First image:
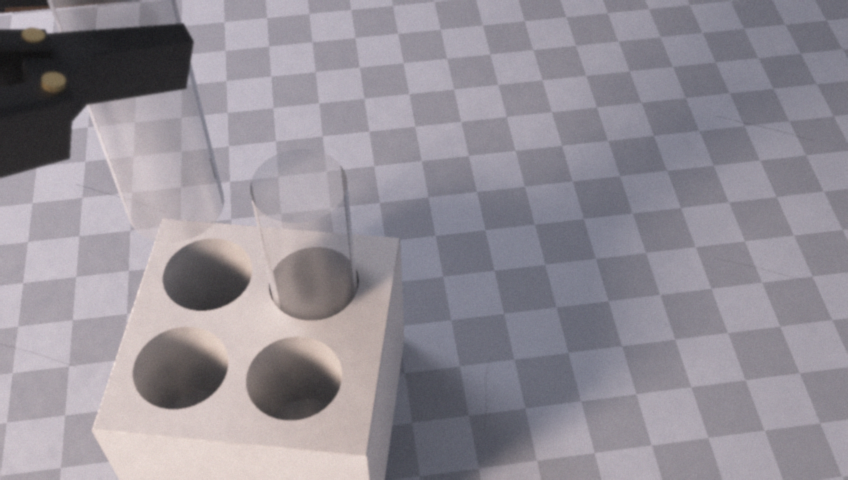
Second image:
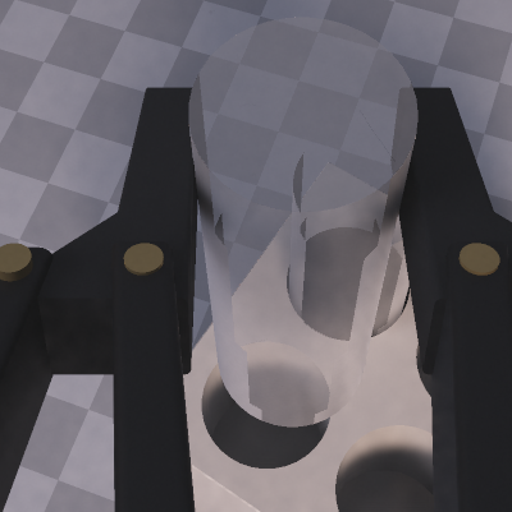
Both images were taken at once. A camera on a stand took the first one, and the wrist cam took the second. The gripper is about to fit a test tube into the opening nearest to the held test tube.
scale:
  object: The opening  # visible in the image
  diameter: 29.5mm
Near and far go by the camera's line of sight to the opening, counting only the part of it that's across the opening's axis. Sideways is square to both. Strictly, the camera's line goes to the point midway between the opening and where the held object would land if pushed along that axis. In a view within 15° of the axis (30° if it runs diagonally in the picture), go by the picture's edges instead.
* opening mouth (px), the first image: [207, 273]
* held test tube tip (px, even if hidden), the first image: [176, 206]
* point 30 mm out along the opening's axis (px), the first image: [190, 217]
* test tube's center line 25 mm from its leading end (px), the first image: [159, 149]
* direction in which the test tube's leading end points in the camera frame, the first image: [0.01, 0.61, 0.79]
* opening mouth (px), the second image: [266, 403]
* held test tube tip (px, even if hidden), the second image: [291, 356]
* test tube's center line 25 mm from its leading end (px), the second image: [293, 307]
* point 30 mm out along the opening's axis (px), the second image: [266, 359]
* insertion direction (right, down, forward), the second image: [0.02, 0.50, 0.86]
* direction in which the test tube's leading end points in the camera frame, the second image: [0.02, 0.50, 0.86]
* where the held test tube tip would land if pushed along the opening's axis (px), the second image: [288, 419]
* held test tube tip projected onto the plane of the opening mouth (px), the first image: [202, 288]
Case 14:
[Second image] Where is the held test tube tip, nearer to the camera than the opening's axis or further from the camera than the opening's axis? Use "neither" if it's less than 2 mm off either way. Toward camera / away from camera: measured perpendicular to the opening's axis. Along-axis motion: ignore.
nearer
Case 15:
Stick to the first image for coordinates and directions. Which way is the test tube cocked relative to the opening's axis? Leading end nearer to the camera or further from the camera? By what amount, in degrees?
0.0°
